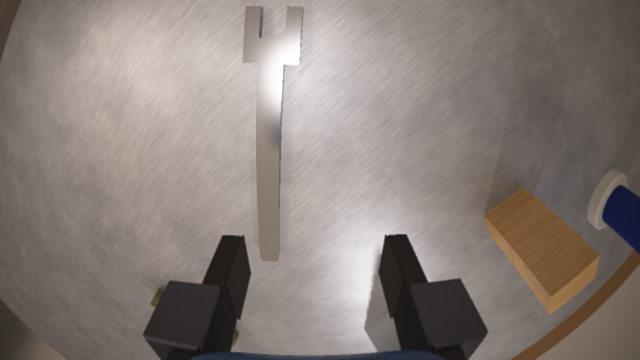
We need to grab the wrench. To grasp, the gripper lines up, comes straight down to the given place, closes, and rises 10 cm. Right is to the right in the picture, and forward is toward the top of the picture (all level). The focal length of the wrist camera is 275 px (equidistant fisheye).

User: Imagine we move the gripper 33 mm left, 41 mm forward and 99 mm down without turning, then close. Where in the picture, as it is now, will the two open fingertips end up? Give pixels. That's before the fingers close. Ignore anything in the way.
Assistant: (227, 122) and (311, 120)

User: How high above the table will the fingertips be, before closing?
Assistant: 6 mm

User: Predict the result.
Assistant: It's held firmly, and lifts cleanly.

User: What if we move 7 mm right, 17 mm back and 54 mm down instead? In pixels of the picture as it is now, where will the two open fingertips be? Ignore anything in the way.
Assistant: (277, 222) and (371, 221)

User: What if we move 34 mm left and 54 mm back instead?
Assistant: (209, 316) and (310, 322)

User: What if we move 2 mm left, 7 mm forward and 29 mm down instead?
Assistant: (253, 211) and (368, 211)

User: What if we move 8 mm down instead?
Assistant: (251, 244) and (378, 243)

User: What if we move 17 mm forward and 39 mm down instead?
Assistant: (257, 187) and (370, 186)

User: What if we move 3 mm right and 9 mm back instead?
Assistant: (257, 269) and (385, 267)
